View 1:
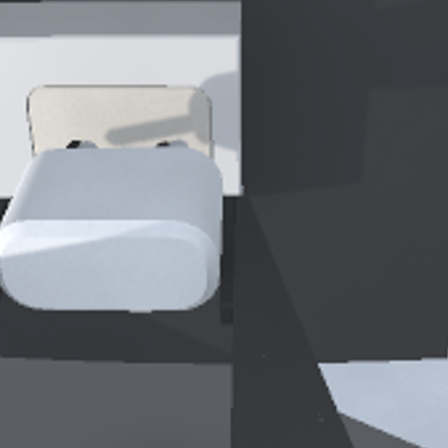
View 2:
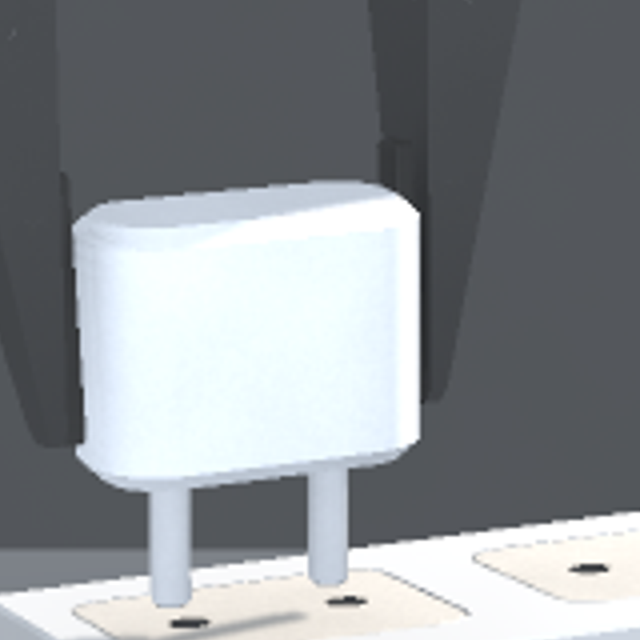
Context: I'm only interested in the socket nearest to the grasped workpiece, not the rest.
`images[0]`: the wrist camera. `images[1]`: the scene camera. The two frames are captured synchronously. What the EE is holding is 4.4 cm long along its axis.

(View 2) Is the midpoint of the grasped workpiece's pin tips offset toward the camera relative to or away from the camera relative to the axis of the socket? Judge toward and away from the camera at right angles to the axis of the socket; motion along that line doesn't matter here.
toward
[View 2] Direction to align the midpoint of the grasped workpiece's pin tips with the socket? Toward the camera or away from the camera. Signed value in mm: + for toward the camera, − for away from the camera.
-3.5
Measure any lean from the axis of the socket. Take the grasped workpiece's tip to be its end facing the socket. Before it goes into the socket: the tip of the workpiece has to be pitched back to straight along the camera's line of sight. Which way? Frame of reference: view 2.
Toward the lens
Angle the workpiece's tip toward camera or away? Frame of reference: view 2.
toward
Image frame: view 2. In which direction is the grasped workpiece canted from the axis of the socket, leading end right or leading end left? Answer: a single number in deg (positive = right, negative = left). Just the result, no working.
-2
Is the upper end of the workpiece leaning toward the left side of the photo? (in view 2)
No
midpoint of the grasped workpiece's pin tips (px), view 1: [133, 148]
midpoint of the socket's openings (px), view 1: [121, 150]
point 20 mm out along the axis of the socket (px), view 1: [108, 206]
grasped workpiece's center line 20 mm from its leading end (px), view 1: [120, 198]
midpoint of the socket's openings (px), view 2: [268, 612]
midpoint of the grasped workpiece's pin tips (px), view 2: [250, 593]
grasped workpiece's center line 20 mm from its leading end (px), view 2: [248, 418]
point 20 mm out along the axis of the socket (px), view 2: [261, 437]
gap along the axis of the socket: 3.1 mm
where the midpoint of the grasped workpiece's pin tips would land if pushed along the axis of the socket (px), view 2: [251, 620]
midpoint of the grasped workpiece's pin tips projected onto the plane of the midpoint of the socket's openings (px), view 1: [135, 140]
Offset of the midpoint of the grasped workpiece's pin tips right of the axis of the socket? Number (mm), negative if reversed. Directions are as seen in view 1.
2.4
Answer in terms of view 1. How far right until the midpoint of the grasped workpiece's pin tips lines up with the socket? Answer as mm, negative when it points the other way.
-2.4
